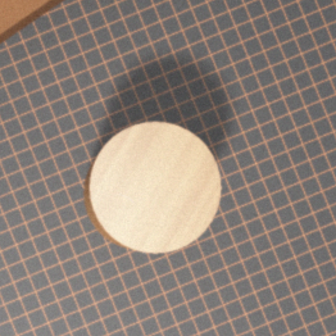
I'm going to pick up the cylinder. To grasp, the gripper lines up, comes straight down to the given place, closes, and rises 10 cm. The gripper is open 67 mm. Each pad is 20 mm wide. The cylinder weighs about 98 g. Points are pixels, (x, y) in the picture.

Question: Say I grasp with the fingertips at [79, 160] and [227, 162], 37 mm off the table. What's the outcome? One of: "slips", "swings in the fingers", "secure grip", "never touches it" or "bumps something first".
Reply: secure grip
